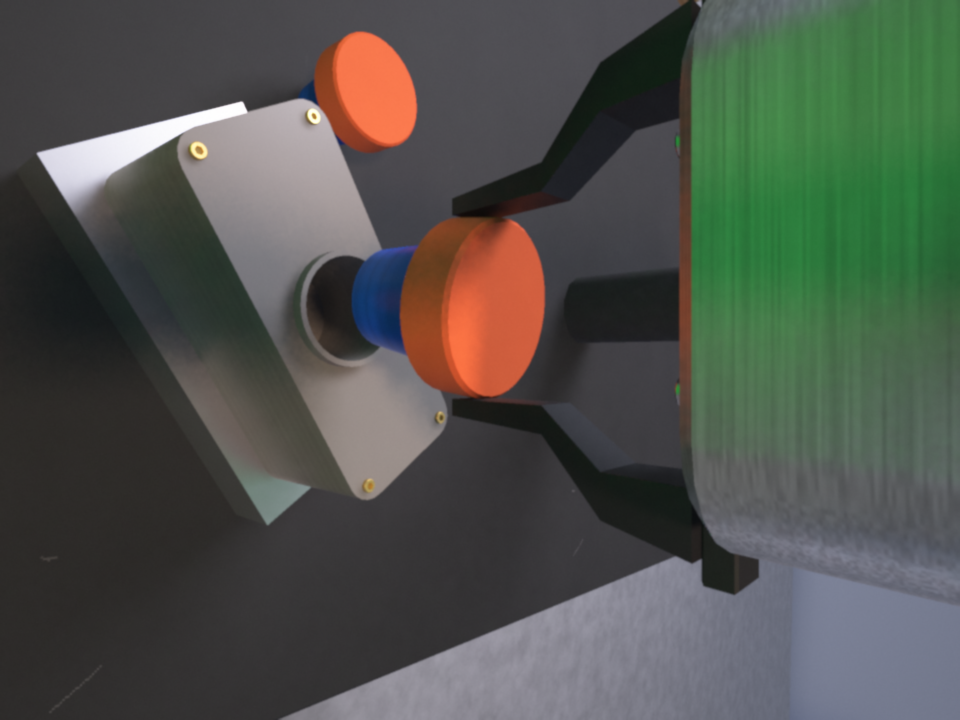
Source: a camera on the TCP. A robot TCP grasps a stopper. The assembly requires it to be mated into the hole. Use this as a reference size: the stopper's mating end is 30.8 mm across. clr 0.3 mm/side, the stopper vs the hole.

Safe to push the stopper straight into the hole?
No. Swing the stopper's back end 9° toward the top of the picture and 4° nearer to the camera, pivoting on its leading end. Move the stopper 2 mm toward the bottom of the picture and 2 mm further from the camera. Then guide it straight in.
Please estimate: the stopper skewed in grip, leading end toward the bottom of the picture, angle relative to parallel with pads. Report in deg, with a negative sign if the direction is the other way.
-8
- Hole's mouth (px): (351, 308)
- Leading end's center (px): (388, 298)
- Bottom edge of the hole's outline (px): (358, 360)
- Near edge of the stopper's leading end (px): (351, 302)
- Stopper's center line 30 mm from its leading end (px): (477, 308)
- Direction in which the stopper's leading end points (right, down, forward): [-0.81, -0.14, 0.56]
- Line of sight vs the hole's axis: 38°
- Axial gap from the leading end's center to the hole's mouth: 19 mm
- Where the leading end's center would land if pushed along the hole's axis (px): (345, 302)
